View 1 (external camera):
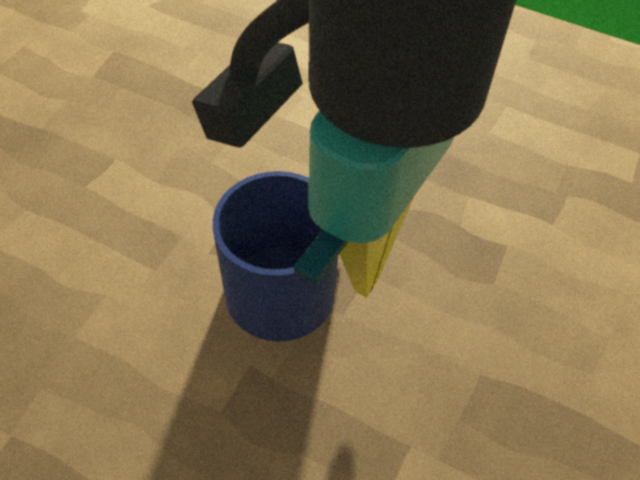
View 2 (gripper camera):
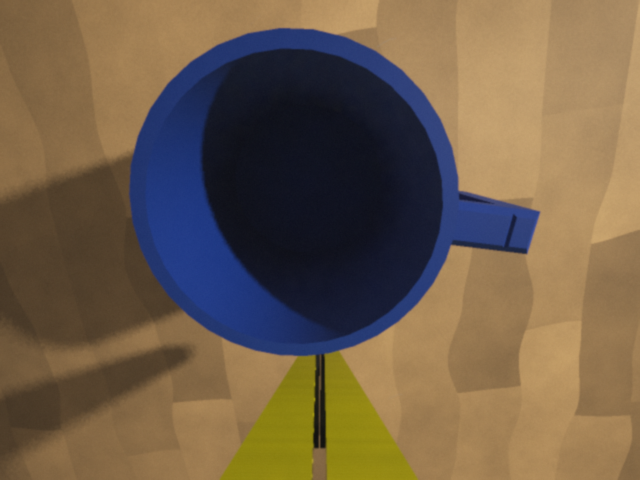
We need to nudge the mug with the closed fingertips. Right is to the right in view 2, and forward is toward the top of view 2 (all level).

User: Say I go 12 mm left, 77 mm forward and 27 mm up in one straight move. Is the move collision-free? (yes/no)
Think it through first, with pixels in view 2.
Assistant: Path of the gripper's tip: (320, 354) to (266, 118)
Height above the table: 49 mm to 76 mm
After 18 mm, a finger hits the mug at (304, 353).
Answer: no
